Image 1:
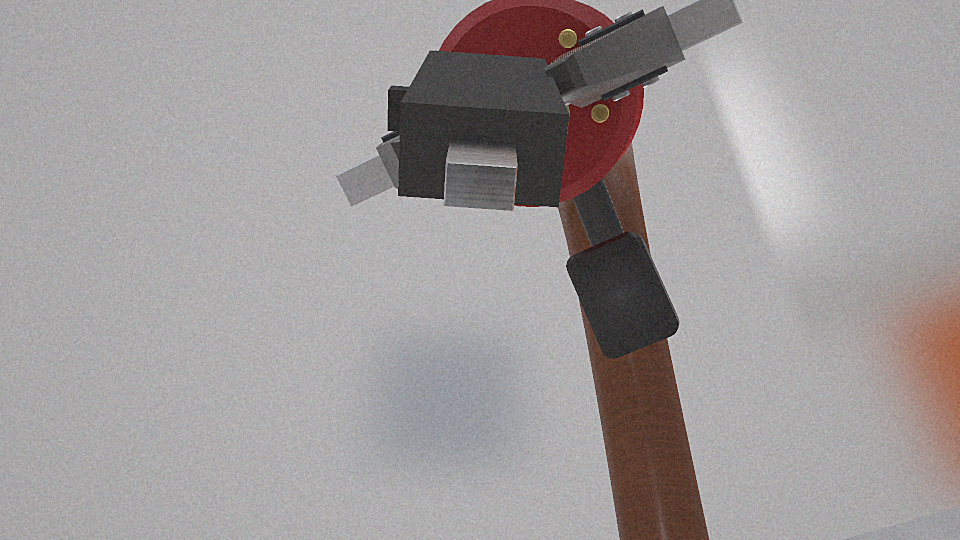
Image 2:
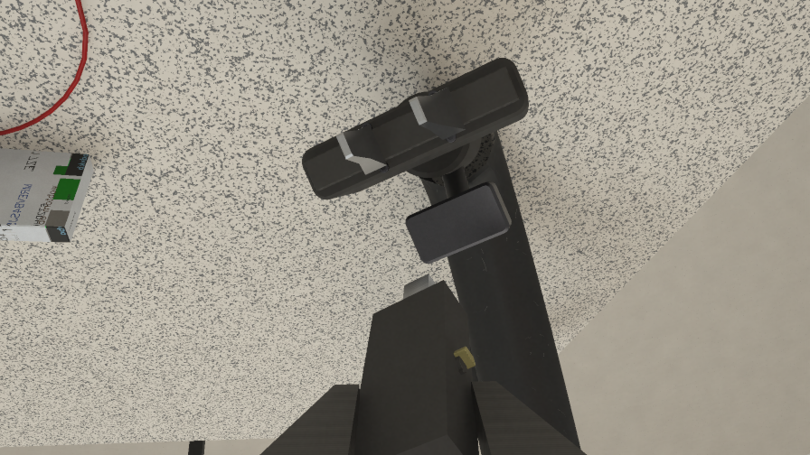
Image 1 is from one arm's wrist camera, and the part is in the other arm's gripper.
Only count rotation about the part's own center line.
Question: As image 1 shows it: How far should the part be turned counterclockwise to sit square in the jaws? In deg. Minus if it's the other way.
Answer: 30
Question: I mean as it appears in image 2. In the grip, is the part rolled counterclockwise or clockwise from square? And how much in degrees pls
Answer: Counterclockwise, 30°
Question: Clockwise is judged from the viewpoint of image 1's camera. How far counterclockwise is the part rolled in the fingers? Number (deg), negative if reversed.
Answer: -30
